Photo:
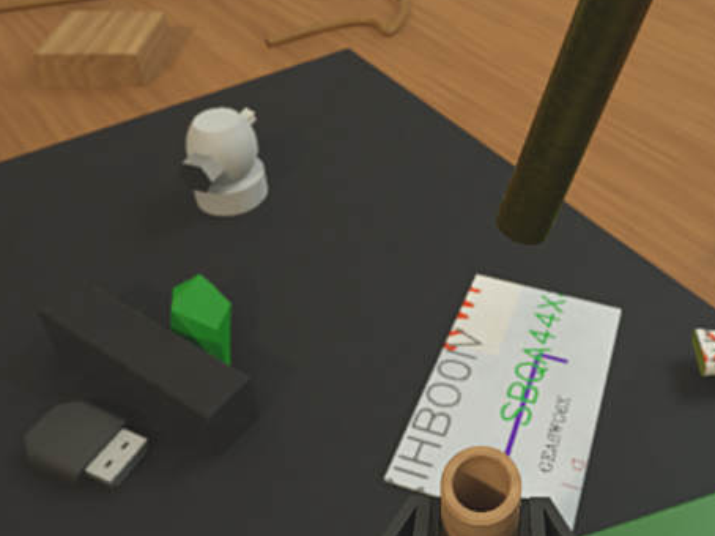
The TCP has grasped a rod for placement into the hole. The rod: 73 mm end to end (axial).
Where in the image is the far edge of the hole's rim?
(483, 454)
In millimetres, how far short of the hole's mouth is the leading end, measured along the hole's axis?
38 mm
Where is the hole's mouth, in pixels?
(481, 482)
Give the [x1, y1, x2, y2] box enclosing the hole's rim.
[452, 454, 510, 511]
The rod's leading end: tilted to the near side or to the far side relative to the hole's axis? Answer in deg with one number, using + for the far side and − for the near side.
-3
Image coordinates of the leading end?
(522, 225)
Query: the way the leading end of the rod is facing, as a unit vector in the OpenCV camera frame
[-0.27, 0.77, 0.58]
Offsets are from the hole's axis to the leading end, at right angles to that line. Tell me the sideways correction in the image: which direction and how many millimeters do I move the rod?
Left, 3 mm
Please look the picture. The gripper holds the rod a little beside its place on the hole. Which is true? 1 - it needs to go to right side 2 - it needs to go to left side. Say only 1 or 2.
2
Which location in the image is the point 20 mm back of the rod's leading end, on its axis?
(589, 63)
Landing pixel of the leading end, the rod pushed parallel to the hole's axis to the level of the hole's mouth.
(507, 422)
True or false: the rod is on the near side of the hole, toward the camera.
False
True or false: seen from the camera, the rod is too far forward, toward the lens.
False
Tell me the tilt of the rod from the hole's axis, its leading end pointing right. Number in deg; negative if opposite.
-14
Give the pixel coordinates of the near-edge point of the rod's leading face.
(522, 244)
